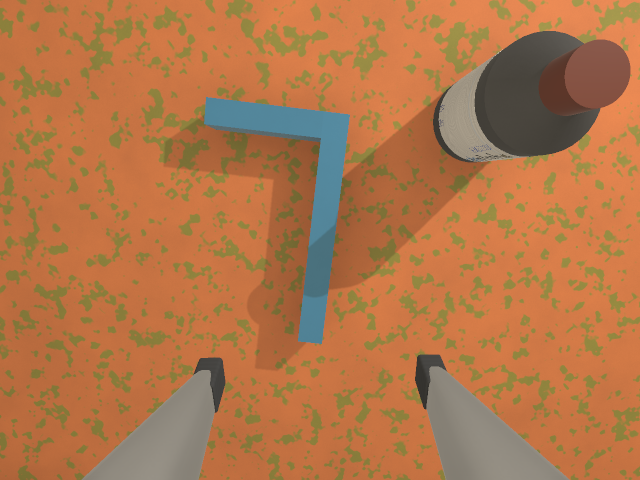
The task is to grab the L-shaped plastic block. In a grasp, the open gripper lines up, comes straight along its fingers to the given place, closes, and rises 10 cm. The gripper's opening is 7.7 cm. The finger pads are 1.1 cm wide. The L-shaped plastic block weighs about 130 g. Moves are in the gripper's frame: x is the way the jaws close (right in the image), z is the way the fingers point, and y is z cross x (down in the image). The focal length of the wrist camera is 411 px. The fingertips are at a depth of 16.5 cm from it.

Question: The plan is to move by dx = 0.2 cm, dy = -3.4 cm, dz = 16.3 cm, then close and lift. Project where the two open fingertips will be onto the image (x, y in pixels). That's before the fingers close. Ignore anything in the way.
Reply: [267, 180] and [372, 179]

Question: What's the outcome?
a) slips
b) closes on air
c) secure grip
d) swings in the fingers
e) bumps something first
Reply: c
